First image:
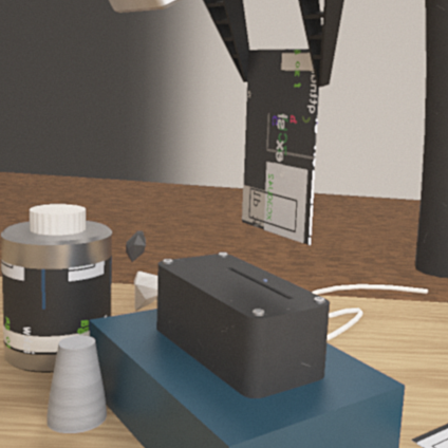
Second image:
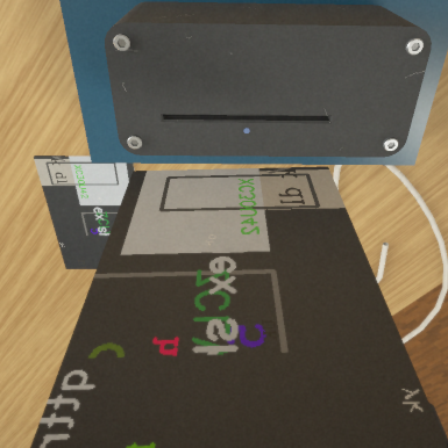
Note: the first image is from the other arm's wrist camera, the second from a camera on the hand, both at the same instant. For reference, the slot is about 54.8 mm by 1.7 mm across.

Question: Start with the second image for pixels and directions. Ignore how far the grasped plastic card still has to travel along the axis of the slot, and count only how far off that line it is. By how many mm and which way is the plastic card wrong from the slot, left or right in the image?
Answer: 5.6 mm left
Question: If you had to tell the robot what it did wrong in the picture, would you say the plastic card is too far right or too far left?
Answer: I'd say it's too far left.
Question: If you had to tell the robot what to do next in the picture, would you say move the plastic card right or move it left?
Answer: I'd say move it right.
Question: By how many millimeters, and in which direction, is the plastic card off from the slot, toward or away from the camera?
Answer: 3.7 mm away from the camera
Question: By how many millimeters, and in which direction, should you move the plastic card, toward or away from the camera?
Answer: 3.7 mm toward the camera
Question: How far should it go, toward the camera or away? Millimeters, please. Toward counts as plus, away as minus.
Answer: +3.7 mm
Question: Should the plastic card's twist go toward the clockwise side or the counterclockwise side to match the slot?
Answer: clockwise
